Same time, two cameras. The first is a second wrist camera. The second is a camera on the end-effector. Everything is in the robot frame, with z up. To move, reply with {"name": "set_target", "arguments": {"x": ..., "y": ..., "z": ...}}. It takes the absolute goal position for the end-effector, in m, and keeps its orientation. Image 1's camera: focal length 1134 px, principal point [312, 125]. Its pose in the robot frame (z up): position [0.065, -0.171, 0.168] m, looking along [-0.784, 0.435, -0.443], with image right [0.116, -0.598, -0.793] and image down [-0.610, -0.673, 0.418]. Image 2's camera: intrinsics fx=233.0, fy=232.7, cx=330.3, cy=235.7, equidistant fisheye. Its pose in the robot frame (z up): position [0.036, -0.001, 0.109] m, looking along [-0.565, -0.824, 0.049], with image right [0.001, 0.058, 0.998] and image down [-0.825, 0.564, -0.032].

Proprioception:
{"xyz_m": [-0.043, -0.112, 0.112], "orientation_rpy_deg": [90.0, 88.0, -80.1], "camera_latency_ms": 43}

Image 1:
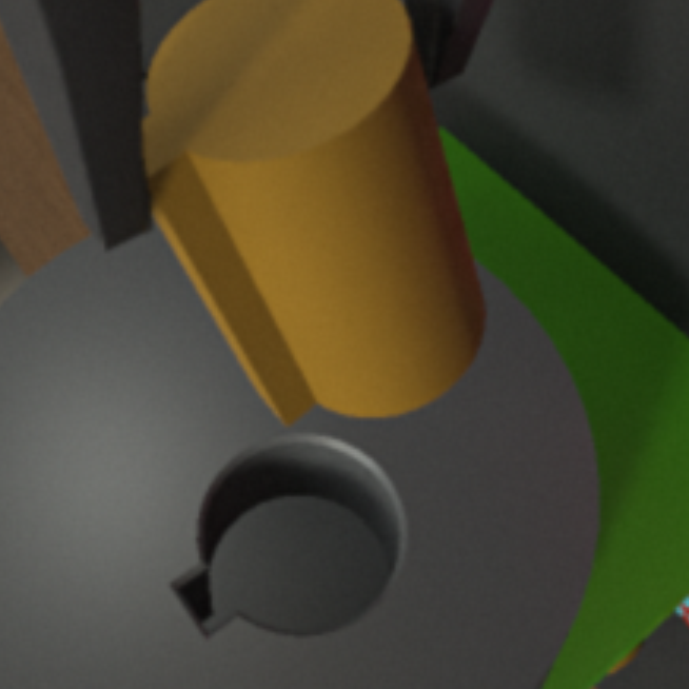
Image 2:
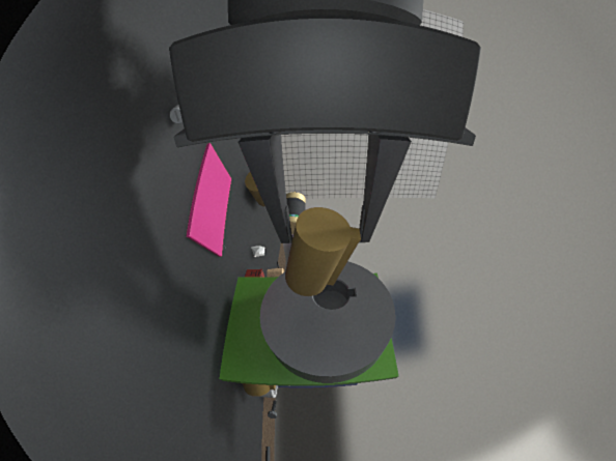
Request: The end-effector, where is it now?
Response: [-0.043, -0.112, 0.112]

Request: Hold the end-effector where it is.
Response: {"name": "set_target", "arguments": {"x": -0.043, "y": -0.112, "z": 0.112}}

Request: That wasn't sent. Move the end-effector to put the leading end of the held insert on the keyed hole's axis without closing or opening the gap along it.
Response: {"name": "set_target", "arguments": {"x": -0.042, "y": -0.118, "z": 0.131}}
